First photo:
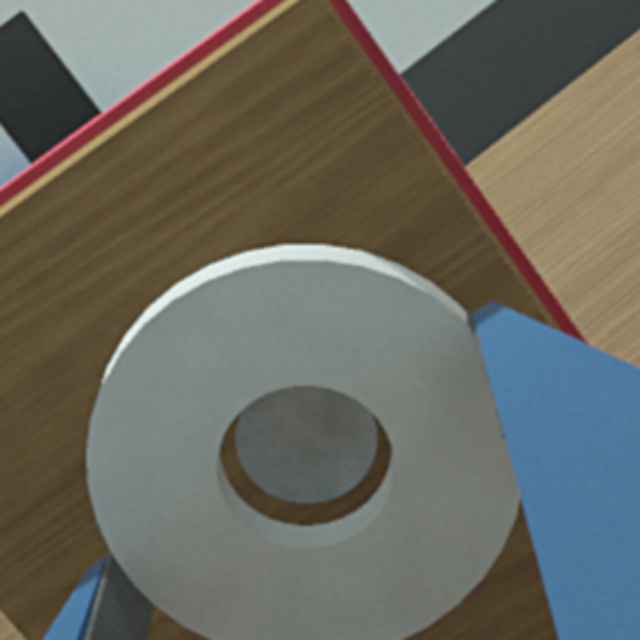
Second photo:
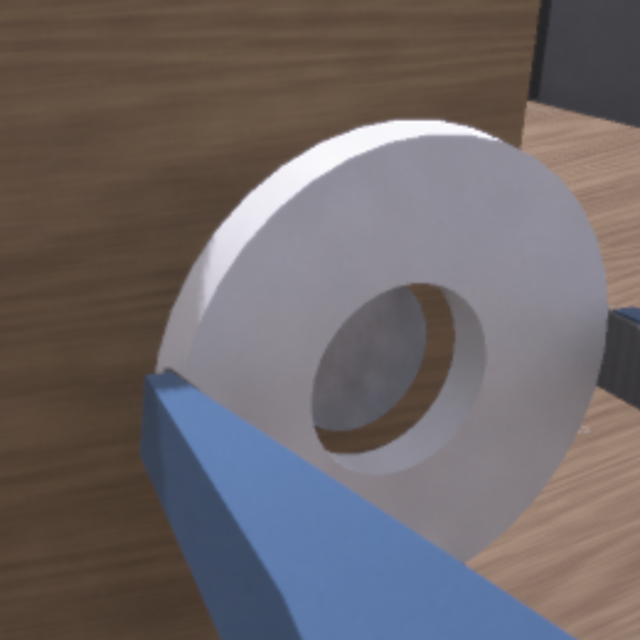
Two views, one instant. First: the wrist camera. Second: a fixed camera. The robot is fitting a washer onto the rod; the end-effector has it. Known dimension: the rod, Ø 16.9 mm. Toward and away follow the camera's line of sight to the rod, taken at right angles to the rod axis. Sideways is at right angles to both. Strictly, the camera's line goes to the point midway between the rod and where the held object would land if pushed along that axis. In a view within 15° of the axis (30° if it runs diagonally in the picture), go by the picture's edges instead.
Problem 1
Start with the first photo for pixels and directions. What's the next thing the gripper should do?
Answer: It's lined up and straight, so slide it straight on.
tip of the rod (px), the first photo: (306, 438)
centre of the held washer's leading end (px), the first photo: (305, 447)
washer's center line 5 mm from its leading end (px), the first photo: (305, 466)
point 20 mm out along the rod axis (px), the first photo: (304, 516)
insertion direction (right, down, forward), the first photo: [0.01, -0.29, 0.96]
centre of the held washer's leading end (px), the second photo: (370, 362)
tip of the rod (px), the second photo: (356, 353)
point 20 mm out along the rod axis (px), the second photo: (468, 423)
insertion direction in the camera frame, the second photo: [-0.38, -0.42, 0.83]
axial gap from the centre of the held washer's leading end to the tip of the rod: 2.7 mm
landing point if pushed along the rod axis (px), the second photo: (356, 353)
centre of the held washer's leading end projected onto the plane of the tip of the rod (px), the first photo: (306, 438)
